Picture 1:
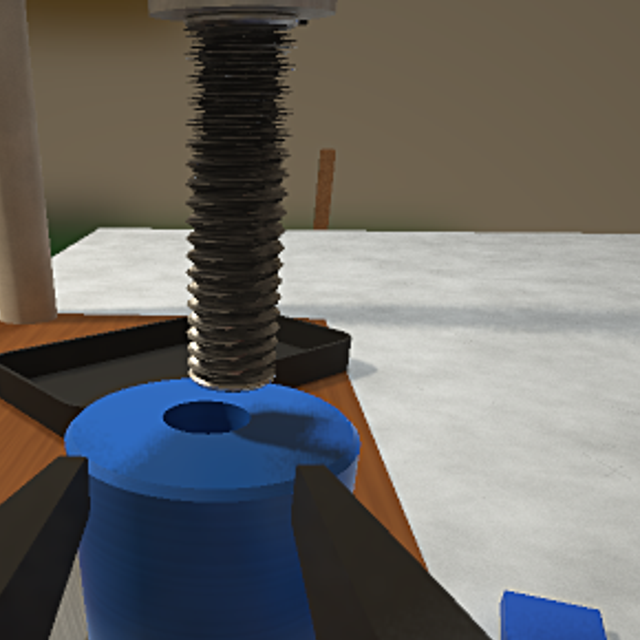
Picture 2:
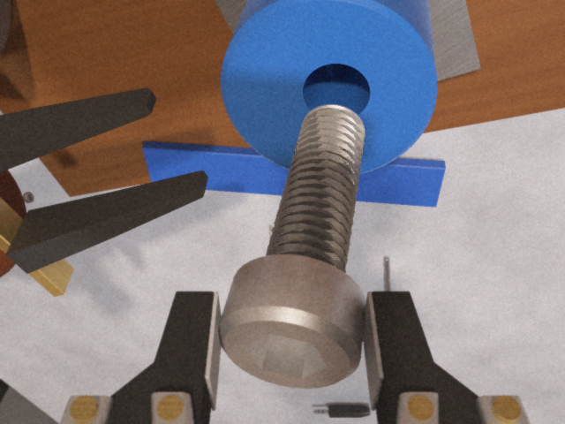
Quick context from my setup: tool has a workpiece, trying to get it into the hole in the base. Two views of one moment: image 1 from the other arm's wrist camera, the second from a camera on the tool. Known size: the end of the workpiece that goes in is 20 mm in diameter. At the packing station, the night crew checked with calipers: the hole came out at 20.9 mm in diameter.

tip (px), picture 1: (231, 376)
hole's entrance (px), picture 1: (206, 416)
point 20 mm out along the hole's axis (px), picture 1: (207, 331)
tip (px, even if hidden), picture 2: (333, 129)
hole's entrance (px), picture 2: (336, 93)
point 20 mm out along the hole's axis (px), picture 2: (331, 132)
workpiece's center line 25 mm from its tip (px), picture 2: (321, 185)
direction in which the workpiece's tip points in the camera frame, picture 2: [0.19, -0.71, 0.68]
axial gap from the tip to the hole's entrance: 1.0 cm
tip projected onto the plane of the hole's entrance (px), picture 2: (335, 109)
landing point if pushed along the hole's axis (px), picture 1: (230, 419)

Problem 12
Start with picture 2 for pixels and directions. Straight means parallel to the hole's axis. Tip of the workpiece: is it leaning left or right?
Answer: Right.

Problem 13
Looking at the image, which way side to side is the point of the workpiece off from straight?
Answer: Right

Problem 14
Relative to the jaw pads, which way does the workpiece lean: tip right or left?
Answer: right

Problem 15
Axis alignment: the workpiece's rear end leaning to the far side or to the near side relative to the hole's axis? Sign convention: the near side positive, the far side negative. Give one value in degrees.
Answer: -1

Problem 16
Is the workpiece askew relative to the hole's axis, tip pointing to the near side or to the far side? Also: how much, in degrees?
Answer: near side, 1 degree

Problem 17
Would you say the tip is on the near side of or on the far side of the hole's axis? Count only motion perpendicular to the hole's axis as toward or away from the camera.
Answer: far side

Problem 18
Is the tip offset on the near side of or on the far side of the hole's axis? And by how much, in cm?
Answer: far side, 0.6 cm
